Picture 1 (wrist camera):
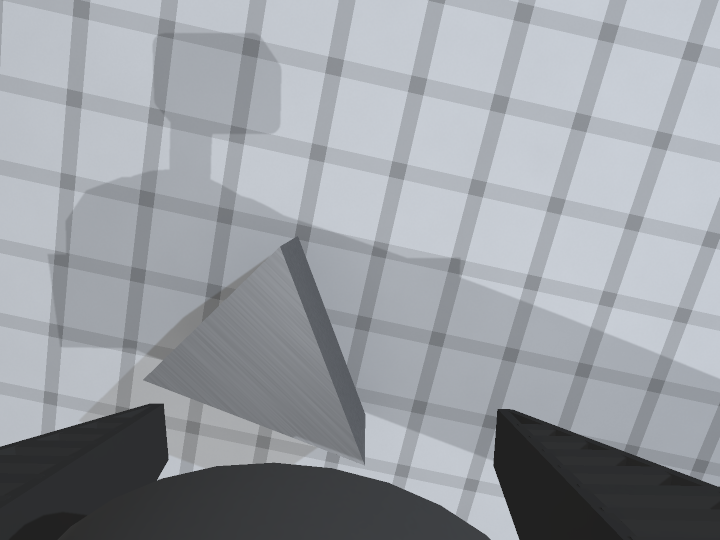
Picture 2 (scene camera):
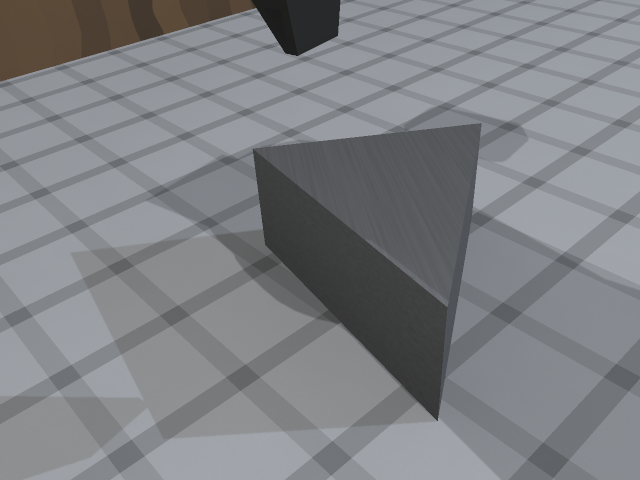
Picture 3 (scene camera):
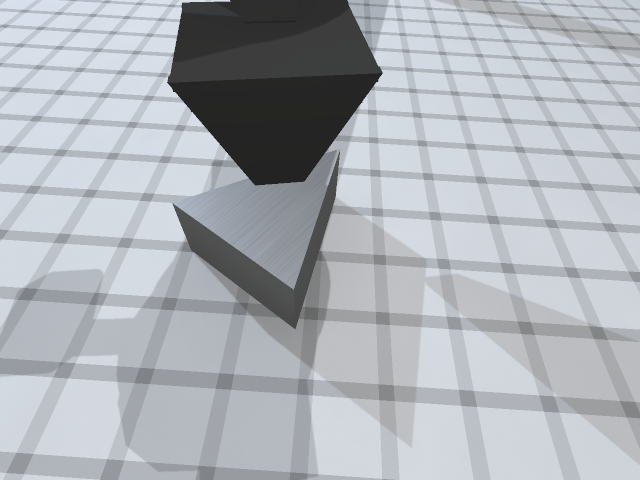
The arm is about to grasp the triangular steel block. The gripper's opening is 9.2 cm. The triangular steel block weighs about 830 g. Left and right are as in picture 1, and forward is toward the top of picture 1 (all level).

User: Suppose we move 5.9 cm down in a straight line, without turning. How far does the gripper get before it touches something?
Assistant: About 3.6 cm
